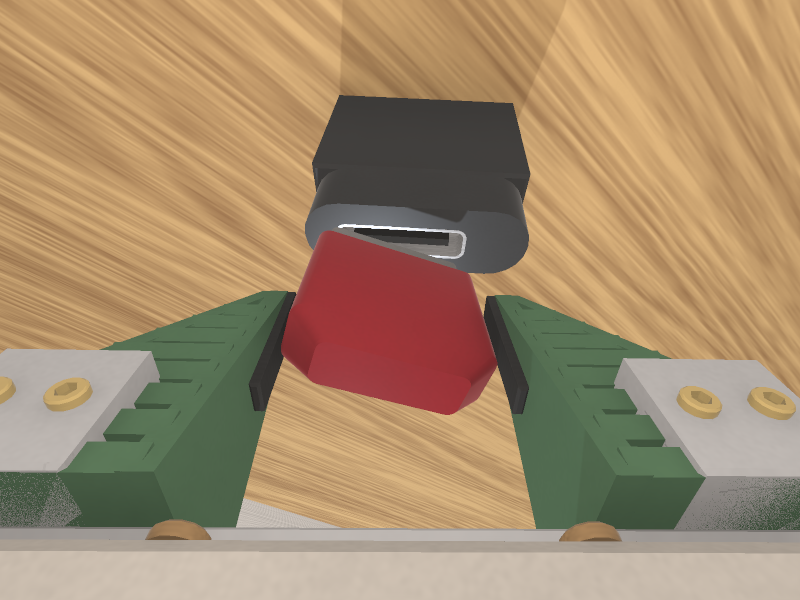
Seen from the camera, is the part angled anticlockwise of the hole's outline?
No
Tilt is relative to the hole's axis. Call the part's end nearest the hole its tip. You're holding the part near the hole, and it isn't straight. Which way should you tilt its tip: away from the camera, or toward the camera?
toward
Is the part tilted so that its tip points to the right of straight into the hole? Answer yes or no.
no
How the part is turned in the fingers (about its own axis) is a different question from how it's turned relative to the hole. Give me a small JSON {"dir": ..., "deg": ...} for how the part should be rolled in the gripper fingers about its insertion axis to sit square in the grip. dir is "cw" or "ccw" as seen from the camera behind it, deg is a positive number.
{"dir": "ccw", "deg": 17}
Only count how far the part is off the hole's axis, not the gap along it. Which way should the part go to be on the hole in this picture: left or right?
right
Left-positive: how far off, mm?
1.7 mm
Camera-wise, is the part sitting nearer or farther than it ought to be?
nearer
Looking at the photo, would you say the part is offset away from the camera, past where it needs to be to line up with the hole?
No
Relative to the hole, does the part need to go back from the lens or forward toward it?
Back from the lens, 2.8 mm.
